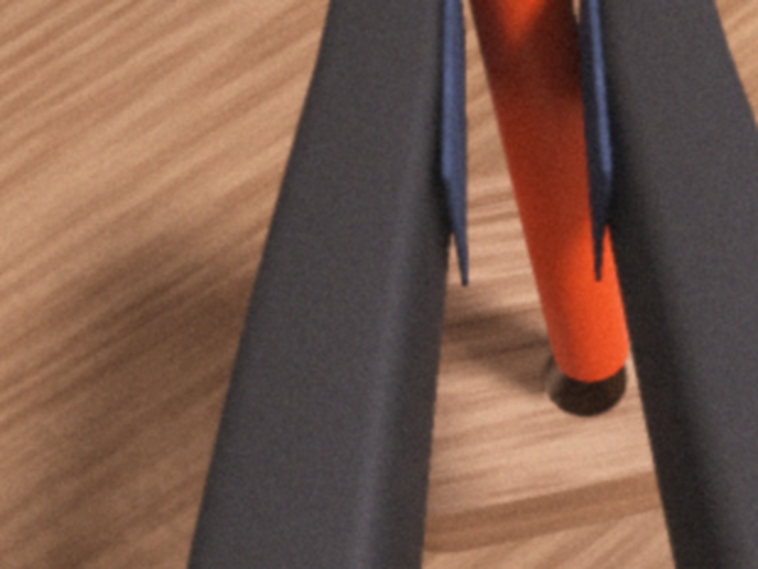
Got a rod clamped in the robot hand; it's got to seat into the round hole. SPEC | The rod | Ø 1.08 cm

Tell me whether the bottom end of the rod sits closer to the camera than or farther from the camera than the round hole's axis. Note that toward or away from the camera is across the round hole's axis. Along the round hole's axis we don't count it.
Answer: farther
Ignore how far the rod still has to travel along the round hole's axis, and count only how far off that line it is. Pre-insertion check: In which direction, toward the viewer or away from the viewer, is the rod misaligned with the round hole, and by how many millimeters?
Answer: Away from the viewer, 0.7 mm
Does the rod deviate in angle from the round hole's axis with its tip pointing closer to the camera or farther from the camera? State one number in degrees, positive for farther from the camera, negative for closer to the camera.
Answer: -13
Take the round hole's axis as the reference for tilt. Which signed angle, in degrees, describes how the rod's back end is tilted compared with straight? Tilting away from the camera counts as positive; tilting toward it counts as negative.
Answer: +13°
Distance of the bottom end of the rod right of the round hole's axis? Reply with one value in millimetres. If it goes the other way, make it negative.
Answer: 0.6
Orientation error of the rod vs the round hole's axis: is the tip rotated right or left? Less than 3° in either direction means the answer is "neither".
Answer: right
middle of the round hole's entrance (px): x=584, y=377
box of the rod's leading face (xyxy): [554, 319, 628, 381]
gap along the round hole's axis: 10.7 mm
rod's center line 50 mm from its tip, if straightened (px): x=603, y=189
